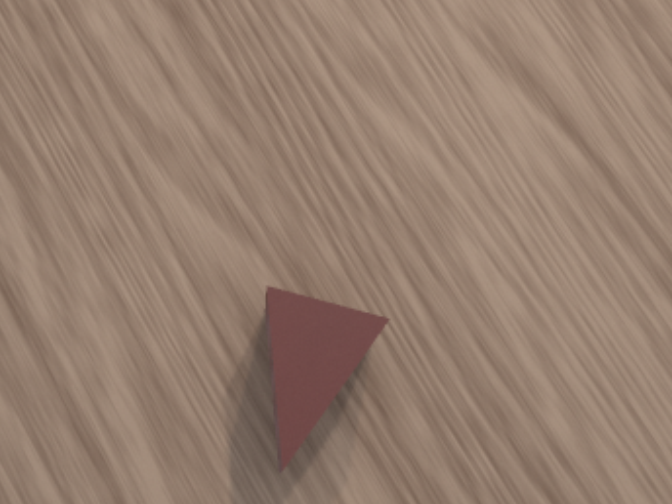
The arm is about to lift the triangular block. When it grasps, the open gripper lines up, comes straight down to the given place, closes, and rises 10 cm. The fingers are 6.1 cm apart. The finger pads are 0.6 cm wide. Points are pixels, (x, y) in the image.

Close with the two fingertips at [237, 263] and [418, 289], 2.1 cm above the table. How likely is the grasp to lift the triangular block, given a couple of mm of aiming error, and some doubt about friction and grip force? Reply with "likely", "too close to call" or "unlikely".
unlikely
